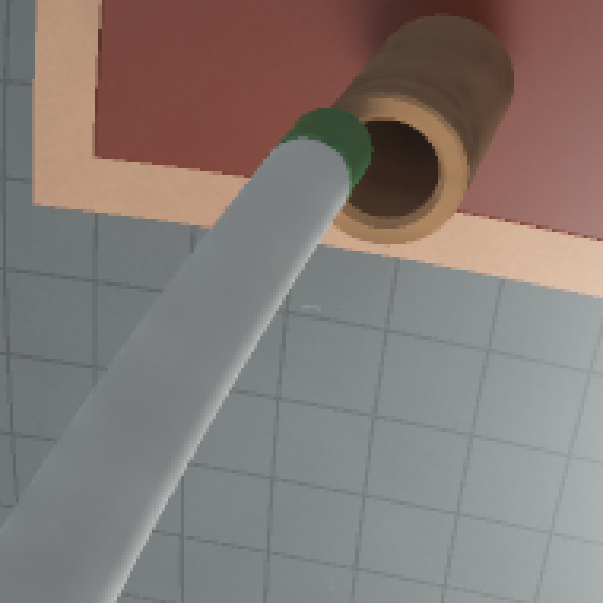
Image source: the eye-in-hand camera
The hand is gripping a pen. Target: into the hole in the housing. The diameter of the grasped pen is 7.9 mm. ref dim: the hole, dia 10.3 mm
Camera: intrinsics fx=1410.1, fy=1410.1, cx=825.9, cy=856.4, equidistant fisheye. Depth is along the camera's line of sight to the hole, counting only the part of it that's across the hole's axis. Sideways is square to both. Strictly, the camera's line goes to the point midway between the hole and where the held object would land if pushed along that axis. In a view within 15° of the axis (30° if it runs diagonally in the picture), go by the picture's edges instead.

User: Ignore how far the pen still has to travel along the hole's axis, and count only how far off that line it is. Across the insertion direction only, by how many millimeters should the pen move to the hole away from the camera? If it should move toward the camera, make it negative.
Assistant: +1 mm

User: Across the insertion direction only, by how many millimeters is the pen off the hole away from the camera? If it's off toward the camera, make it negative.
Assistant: -1 mm

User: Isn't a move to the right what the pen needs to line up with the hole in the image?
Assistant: Yes

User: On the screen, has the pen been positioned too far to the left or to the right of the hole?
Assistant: It has been positioned too far to the left.
